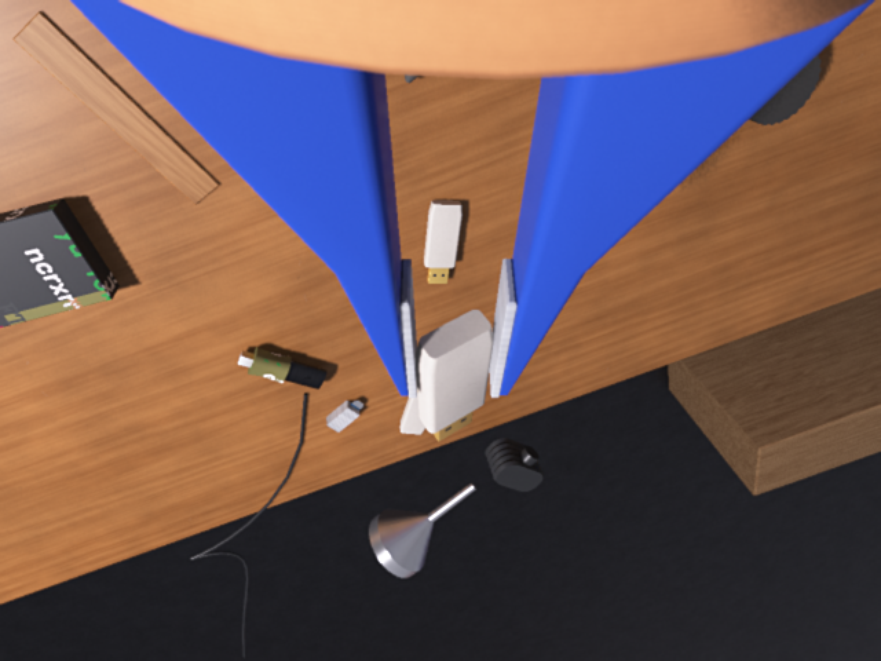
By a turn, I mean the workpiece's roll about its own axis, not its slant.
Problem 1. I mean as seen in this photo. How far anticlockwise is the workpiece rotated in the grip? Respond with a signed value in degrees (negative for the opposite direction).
+32

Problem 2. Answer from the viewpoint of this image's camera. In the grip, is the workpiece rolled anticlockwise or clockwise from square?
Anticlockwise

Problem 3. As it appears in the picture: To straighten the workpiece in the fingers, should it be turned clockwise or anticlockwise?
Clockwise

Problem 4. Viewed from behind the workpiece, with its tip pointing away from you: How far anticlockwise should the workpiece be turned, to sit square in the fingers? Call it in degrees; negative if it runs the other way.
-32
